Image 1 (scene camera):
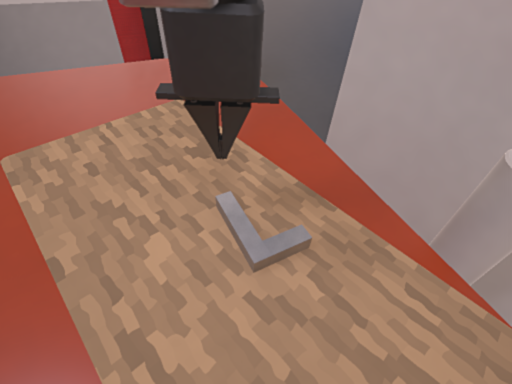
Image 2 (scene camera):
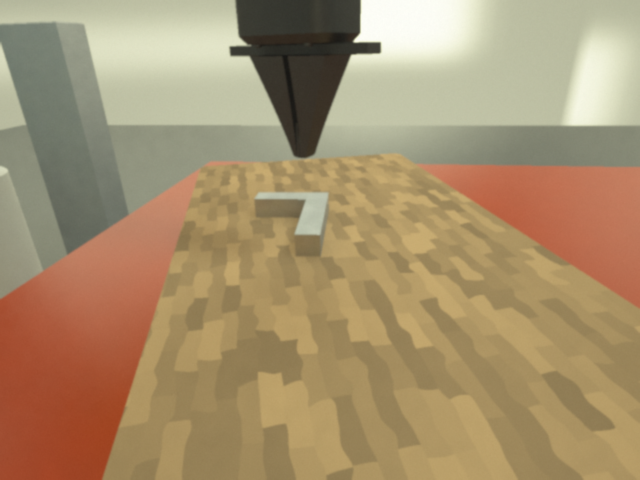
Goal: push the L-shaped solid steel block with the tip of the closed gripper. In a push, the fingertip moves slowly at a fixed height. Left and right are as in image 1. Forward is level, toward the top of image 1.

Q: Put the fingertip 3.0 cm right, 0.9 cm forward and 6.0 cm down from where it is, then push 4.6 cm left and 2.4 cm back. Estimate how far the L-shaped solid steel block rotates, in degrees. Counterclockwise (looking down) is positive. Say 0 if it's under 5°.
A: 31
